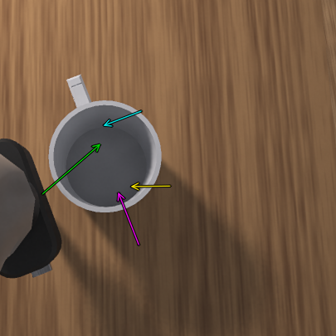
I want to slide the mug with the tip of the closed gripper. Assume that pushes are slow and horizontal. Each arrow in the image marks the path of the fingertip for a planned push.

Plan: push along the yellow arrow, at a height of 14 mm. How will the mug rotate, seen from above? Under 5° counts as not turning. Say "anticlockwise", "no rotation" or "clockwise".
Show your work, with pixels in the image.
The push goes from (170, 186) to (131, 186).
In the image, it goes mostly left.
The center of mass is at (103, 156).
The push's line passes below the center of mass.
Pushing left, below the center of mass, turns it clockwise.
Answer: clockwise
